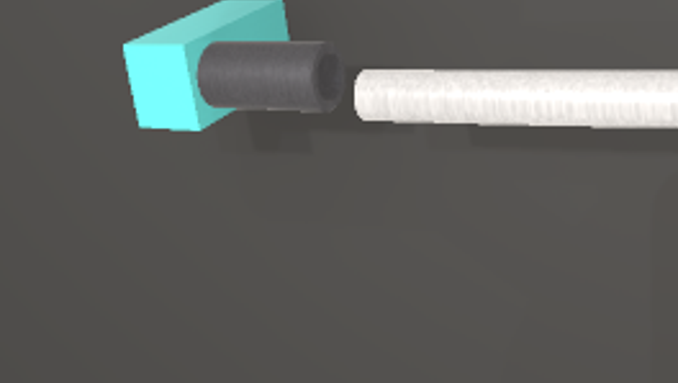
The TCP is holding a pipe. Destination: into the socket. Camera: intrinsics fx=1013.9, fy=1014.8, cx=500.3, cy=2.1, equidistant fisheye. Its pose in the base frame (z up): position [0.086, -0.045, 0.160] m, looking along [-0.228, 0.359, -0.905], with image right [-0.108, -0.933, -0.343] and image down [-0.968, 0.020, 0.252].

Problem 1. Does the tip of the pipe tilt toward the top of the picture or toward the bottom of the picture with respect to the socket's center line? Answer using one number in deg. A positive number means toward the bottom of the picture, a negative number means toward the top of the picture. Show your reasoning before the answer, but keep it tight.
Tip at [366, 94]
30 mm back along its center line: [553, 98]
If it were straight, that would be at [553, 98]
The difference has a component of 0.0 px toward the bottom of the picture
At about 7.06 px/mm, that's 0.0 / 7.06 = 0.0 mm
Its tail end leans asin(0.0 / 30) = 0° that way
So: 0

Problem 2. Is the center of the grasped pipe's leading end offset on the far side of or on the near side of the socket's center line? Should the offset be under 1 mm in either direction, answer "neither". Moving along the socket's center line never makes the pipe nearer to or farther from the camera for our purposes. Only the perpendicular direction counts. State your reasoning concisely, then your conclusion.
Tip at [366, 94], socket at [329, 76]
Gap along the axis ≈ 10.5 mm
Pushed straight in, it lands at [308, 93]
Its miss has a component of 20.9 px to the near side
Scale that way ≈ 3.23 px/mm
Offset = 20.9 / 3.23 = 6.5 mm
So: near side

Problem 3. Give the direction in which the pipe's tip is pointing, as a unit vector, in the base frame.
[0.00, 1.00, 0.00]

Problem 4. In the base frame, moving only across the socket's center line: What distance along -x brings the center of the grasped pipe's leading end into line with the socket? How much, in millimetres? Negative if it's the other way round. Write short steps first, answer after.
Move toward the bottom of the picture ≈ -2.7 mm, along [-0.94, 0.00, 0.33]
Move to the far side ≈ 6.5 mm, along [-0.33, 0.00, -0.94]
x: -2.7 × -0.94 + 6.5 × -0.33 = 0.4 mm
So: -0.4

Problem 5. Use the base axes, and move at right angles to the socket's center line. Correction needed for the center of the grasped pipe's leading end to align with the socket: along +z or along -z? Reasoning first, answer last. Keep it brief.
Move toward the bottom of the picture ≈ -2.7 mm, along [-0.94, 0.00, 0.33]
Move to the far side ≈ 6.5 mm, along [-0.33, 0.00, -0.94]
z: -2.7 × 0.33 + 6.5 × -0.94 = -7.0 mm
So: -z

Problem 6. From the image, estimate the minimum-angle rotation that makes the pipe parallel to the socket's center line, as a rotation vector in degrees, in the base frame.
[0, 0, 0]

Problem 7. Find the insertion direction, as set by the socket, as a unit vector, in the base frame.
[0.00, 1.00, 0.00]
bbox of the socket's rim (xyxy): [316, 52, 341, 101]
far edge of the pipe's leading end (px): [378, 94]
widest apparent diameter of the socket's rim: 50 px
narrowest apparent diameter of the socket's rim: 25 px
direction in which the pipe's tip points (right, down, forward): [-0.93, 0.02, 0.36]
